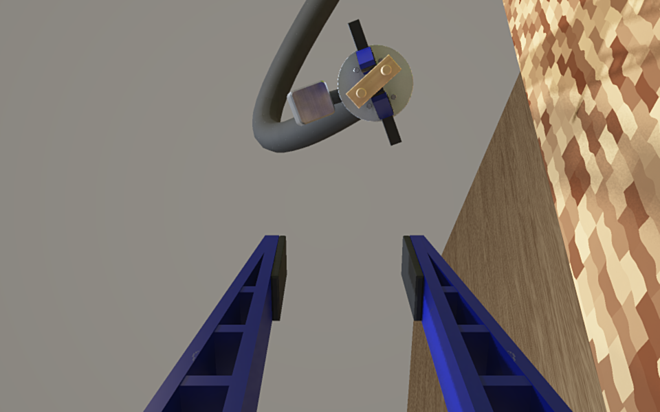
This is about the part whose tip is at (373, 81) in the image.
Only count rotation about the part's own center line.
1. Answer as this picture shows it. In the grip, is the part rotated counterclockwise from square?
Yes
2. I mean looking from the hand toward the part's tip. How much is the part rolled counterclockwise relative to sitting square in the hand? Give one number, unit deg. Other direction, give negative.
-22
